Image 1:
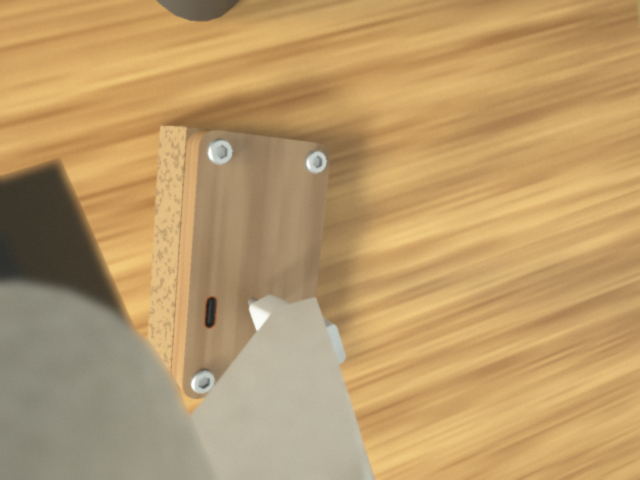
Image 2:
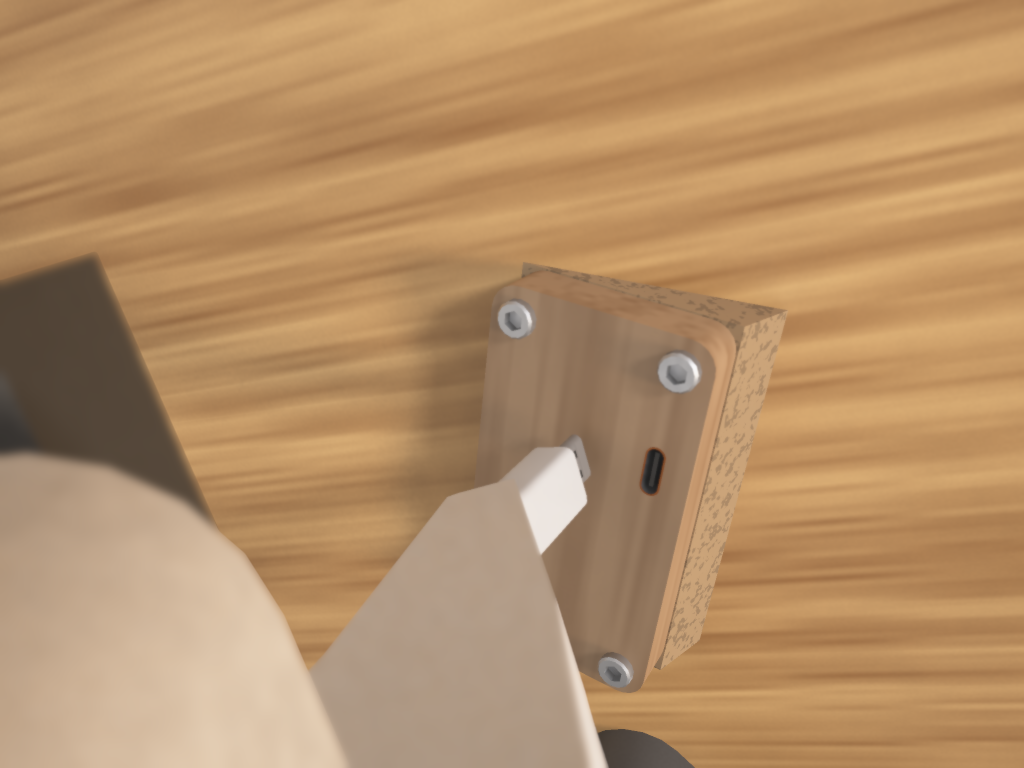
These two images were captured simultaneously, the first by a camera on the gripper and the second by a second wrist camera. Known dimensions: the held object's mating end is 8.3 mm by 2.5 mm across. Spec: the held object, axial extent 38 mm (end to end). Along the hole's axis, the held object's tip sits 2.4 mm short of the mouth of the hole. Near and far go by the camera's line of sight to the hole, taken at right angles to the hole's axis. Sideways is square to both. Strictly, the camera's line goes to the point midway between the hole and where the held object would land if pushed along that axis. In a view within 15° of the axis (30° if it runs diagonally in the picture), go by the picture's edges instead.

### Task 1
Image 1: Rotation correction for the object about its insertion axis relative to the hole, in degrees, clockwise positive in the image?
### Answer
+24

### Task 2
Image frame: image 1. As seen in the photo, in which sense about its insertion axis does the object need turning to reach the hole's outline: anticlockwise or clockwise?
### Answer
clockwise
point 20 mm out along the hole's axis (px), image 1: (239, 336)
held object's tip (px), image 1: (254, 310)
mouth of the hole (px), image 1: (210, 312)
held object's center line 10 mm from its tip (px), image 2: (552, 484)
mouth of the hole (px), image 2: (652, 471)
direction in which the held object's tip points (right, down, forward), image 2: [0.52, -0.40, 0.76]
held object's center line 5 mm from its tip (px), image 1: (262, 314)

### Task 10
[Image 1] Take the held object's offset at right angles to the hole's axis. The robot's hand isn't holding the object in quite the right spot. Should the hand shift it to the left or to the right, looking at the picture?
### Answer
It should shift it to the left.

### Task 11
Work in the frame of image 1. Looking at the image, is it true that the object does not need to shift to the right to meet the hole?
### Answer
Yes
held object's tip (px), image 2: (580, 455)
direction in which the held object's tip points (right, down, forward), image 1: [-0.52, -0.11, 0.84]
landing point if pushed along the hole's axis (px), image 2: (586, 449)
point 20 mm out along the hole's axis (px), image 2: (601, 529)
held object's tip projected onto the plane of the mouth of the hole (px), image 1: (251, 308)
